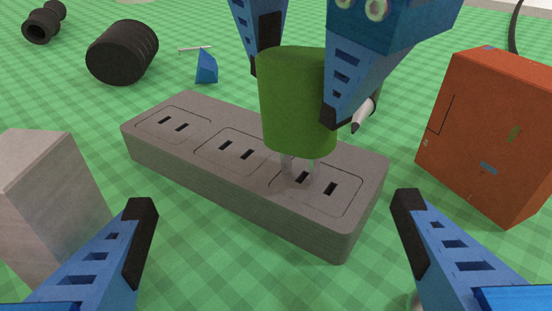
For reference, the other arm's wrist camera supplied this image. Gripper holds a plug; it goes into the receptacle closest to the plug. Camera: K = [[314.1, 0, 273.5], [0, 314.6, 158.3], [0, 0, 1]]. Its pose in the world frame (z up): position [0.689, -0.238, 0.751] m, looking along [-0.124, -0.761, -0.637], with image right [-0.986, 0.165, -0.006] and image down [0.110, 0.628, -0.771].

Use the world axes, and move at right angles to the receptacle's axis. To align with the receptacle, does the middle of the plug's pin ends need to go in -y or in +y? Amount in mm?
3 mm +y
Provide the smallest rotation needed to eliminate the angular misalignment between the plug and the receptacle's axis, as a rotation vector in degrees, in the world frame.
[-7, -3, 0]
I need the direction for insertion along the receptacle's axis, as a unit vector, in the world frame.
[0.00, 0.00, -1.00]
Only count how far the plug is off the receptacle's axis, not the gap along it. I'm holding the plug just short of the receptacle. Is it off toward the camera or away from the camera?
It's off away from the camera.
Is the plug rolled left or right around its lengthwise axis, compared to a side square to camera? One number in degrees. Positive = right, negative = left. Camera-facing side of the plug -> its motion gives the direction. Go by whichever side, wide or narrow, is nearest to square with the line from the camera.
-28.5
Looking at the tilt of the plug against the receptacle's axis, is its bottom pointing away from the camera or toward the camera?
Toward
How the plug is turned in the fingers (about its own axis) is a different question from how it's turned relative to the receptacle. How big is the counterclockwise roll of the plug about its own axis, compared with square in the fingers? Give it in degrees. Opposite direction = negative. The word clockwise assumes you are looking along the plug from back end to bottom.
19.6
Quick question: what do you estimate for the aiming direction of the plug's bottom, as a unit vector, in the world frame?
[-0.05, 0.12, -0.99]
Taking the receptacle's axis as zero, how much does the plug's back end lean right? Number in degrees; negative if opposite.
-4.7
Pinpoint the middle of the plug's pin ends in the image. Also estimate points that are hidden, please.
(300, 176)
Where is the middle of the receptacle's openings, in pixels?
(316, 182)
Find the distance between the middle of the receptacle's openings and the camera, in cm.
12.9 cm
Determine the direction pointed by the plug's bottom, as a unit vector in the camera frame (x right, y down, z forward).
[0.07, 0.83, 0.55]
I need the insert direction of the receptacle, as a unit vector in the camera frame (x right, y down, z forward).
[0.01, 0.77, 0.64]
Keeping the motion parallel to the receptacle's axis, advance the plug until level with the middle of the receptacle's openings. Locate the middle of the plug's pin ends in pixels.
(300, 179)
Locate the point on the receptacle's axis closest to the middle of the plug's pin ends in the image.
(316, 179)
